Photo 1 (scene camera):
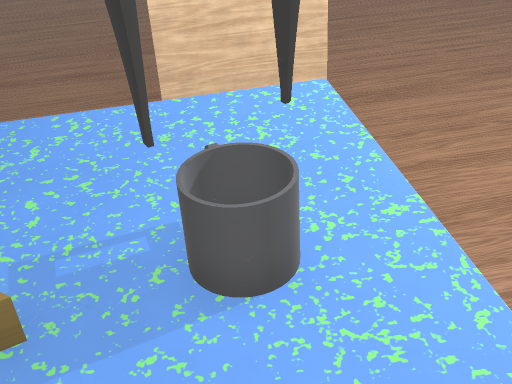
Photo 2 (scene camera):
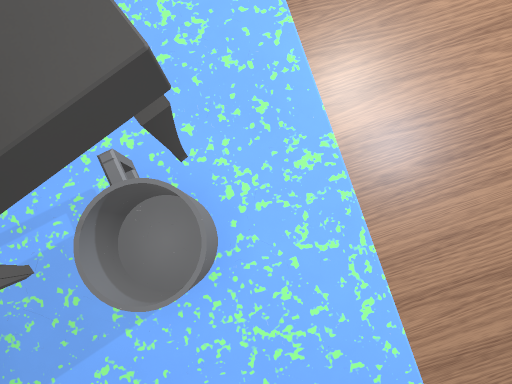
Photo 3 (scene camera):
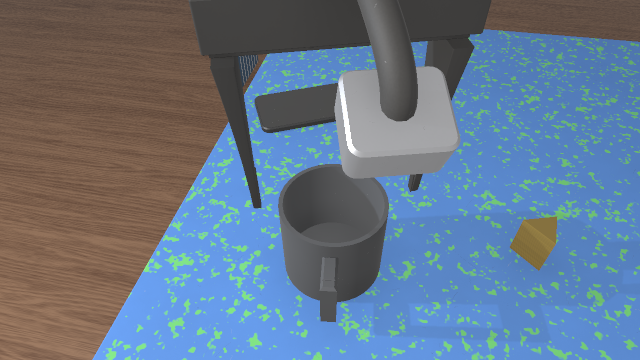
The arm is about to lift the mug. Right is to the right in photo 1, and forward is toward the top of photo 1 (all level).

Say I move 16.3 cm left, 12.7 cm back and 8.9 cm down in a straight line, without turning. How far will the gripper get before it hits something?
About 10.0 cm
